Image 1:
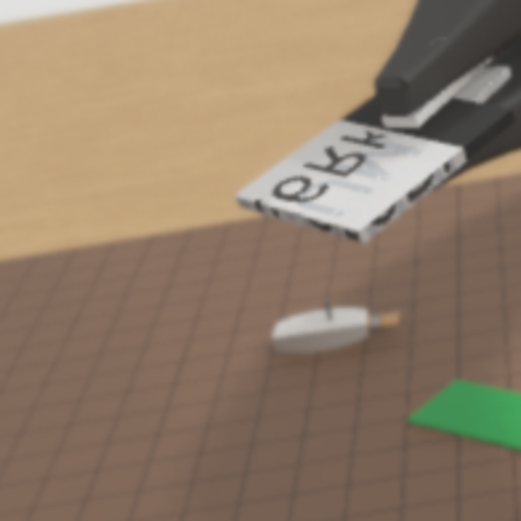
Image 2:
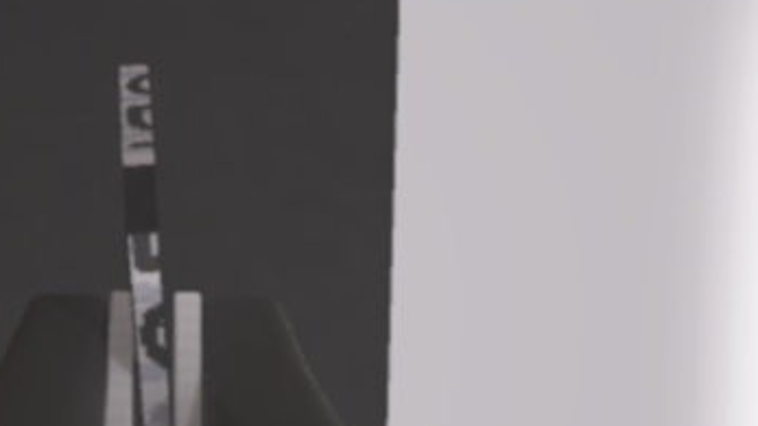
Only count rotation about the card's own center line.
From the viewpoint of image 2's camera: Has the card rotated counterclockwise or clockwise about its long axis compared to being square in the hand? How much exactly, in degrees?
5° counterclockwise
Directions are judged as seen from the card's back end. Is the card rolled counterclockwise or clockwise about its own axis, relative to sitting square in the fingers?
Counterclockwise
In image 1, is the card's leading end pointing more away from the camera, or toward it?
Toward
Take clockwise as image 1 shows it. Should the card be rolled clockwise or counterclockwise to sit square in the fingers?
Counterclockwise
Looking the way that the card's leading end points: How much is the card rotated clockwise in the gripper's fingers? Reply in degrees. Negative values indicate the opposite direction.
-5
